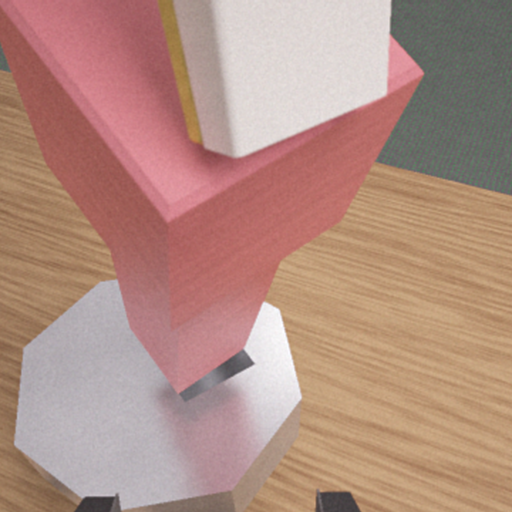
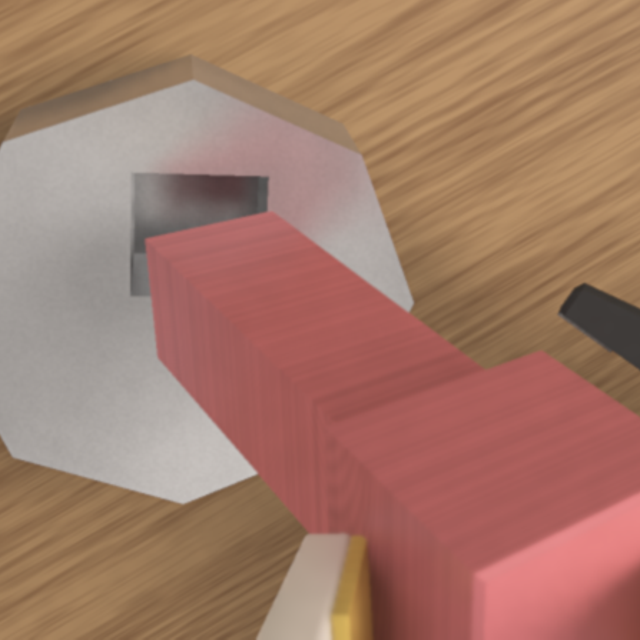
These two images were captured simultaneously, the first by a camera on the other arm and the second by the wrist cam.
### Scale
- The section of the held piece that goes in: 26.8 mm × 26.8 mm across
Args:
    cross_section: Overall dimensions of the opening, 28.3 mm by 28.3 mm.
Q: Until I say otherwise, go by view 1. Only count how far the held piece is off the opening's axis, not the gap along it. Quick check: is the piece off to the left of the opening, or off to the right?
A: It's off to the left.

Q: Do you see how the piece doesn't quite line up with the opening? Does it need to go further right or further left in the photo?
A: It needs to go further right.

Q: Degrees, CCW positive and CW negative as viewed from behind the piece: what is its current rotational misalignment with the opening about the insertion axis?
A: 6°

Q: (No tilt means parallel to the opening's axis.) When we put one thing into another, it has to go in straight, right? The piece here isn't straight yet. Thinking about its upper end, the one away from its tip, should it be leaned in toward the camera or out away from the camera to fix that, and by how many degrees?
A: Out away from the camera, 20 degrees.

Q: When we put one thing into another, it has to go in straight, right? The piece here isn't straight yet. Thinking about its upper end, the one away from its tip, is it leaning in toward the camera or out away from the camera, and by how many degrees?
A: In toward the camera, 20 degrees.

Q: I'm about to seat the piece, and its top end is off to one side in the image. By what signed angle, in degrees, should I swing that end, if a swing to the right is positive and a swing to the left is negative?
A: -5°

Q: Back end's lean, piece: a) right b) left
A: a

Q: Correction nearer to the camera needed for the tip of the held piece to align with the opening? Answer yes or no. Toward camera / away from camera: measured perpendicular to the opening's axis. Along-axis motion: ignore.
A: No

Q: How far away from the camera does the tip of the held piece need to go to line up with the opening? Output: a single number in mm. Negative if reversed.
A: 4
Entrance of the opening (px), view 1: [201, 354]
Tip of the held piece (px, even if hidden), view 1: [187, 338]
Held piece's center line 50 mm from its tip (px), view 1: [192, 275]
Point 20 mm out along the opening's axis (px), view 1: [194, 319]
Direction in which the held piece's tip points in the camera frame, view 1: [-0.14, 0.28, 0.95]
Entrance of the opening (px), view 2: [199, 236]
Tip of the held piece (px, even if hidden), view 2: [213, 281]
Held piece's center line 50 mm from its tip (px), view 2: [328, 388]
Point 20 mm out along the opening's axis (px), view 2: [202, 269]
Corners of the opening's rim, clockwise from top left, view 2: [130, 172], [269, 176], [263, 295], [130, 296]
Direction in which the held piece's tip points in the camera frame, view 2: [-0.62, -0.34, 0.71]
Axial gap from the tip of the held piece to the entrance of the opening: 15 mm
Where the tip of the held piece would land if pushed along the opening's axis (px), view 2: [210, 255]
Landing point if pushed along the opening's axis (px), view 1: [193, 365]
